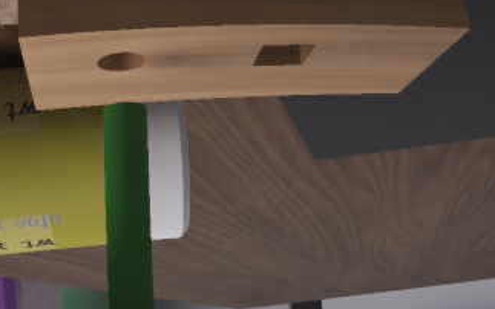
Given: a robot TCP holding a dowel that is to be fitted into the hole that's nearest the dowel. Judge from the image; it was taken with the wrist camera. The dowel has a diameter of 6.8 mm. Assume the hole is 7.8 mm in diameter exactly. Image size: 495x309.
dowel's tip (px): [125, 108]
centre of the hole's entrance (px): [121, 62]
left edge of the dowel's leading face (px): [103, 109]
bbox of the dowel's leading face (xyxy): [103, 101, 146, 115]
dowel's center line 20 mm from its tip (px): [128, 234]
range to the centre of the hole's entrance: 11.9 cm
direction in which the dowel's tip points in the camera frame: [-0.05, -1.00, 0.07]
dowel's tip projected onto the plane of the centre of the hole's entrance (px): [121, 61]
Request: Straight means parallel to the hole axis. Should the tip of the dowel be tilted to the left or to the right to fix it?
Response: The tip should be tilted to the left.
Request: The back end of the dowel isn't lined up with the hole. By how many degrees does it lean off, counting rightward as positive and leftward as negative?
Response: -3°
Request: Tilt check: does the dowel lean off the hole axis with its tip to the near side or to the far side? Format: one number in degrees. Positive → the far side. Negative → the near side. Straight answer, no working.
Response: -1
